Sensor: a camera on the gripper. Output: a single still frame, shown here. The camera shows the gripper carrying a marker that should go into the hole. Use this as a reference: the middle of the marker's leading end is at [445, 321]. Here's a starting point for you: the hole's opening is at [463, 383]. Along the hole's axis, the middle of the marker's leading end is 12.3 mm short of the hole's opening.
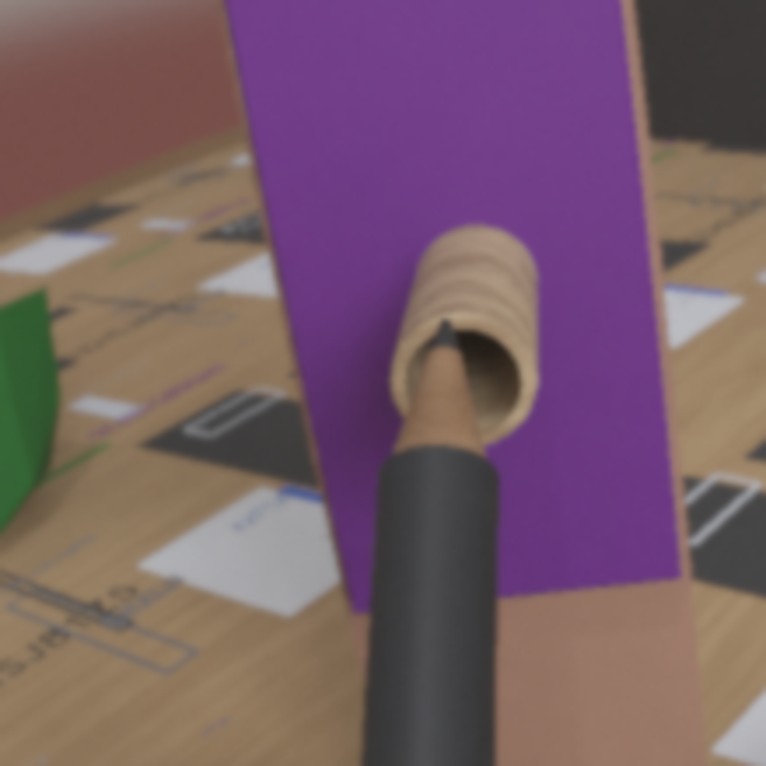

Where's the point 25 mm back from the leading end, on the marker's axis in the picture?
[438, 488]

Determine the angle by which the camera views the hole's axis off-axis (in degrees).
23

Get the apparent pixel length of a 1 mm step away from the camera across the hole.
6.7

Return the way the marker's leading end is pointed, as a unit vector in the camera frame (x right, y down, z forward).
[0.00, -0.89, 0.46]

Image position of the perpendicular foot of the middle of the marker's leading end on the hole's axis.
[458, 419]

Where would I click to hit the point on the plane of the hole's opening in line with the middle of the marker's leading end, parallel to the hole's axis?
[451, 290]

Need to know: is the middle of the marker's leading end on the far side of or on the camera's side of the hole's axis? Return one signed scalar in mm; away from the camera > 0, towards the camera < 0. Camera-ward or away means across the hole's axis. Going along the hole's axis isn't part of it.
-13.2

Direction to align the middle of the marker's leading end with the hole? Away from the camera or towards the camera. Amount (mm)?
13.2 mm away

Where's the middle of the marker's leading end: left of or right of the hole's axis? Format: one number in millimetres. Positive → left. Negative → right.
3.5

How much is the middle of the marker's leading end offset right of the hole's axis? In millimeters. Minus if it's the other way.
-3.5

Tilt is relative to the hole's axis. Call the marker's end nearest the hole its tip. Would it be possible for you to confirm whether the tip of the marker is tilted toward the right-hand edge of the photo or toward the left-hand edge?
It is tilted toward the left-hand edge.

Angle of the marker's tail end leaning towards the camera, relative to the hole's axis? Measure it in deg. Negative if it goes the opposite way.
-31
